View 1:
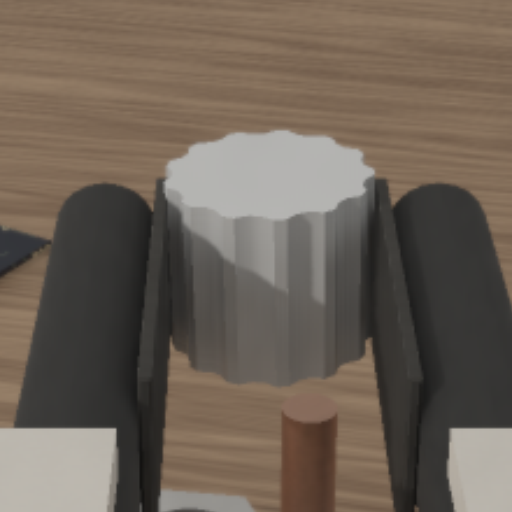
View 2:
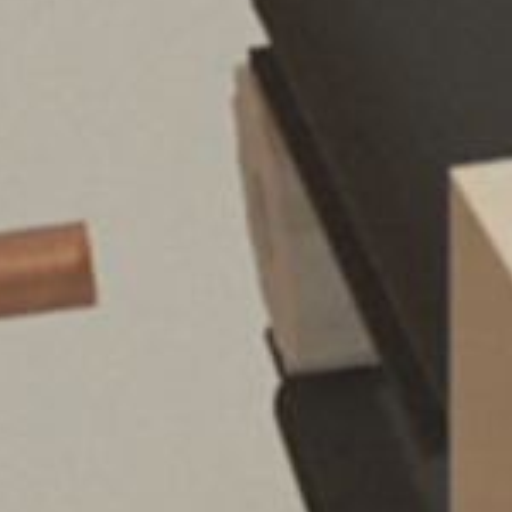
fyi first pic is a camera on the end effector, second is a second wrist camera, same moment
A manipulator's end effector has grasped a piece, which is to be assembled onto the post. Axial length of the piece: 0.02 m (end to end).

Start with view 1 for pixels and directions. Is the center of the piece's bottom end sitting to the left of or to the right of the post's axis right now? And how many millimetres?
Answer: 4.5 mm left

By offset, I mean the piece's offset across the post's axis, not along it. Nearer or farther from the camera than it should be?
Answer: nearer

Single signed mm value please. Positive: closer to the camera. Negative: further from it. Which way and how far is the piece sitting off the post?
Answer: 4.1

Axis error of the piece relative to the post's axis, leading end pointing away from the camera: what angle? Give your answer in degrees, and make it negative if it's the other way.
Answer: 0.9

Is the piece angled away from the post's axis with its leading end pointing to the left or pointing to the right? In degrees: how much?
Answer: 1.5° right
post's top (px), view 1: [309, 407]
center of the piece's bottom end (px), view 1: [271, 333]
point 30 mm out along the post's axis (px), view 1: [315, 172]
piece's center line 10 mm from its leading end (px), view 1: [270, 254]
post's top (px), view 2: [91, 263]
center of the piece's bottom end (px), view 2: [263, 216]
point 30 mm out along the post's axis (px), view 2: [501, 207]
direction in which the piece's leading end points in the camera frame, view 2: [-0.98, 0.16, 0.10]
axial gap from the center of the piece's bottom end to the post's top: 12.1 mm
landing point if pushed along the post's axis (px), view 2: [91, 240]
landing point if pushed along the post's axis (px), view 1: [270, 426]

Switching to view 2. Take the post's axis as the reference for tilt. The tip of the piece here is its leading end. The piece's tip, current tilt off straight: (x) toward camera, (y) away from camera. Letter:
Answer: y

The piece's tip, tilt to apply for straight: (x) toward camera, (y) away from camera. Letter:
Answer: x

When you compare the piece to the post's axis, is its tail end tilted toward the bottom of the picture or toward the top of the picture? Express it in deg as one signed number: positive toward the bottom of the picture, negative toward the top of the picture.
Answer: -0.8
